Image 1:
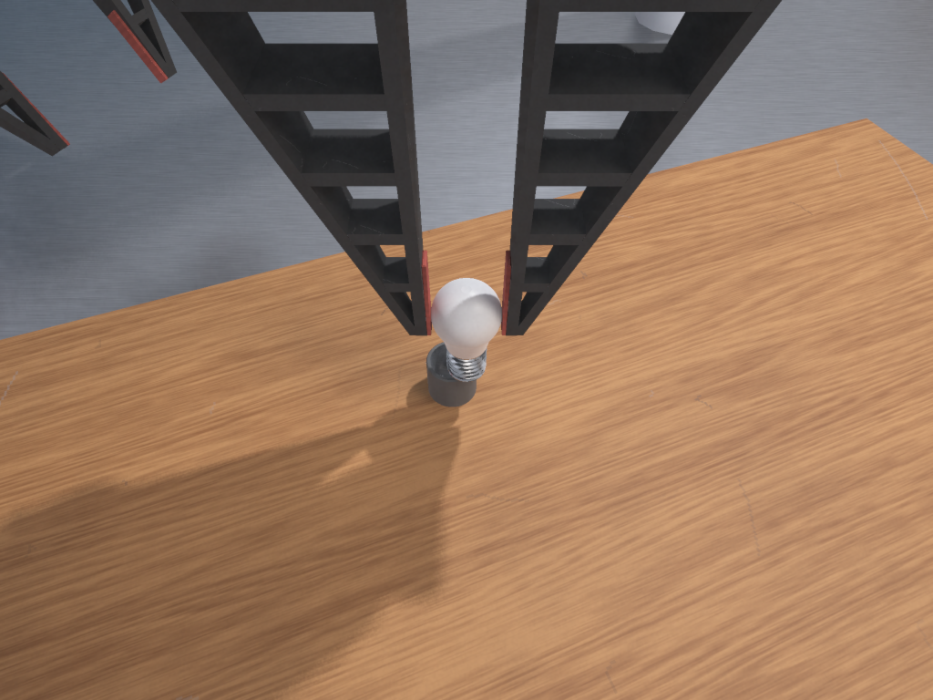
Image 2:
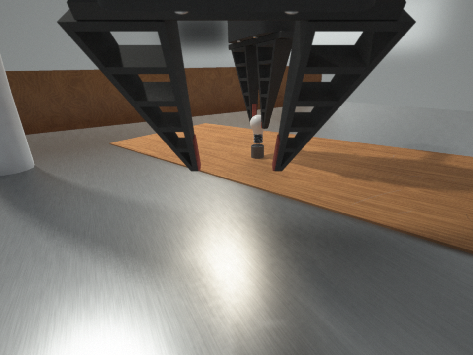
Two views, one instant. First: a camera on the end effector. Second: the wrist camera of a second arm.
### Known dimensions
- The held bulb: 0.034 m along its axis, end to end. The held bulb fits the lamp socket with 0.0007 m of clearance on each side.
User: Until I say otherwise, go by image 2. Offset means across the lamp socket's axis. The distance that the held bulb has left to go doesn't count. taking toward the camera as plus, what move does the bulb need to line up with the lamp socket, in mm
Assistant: +6.0 mm
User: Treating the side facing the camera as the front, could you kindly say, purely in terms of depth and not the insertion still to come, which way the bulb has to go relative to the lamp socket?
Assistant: Toward the front
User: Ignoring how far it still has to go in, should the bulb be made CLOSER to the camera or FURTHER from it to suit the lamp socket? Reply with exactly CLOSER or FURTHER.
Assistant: CLOSER
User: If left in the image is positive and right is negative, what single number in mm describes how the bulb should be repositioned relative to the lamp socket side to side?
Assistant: +0.9 mm
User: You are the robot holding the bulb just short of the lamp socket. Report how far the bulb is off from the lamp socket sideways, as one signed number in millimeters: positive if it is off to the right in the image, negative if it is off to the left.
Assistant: +0.9 mm
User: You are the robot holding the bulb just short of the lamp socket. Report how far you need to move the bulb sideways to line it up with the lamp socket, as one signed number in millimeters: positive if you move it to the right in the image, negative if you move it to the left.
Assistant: -0.9 mm
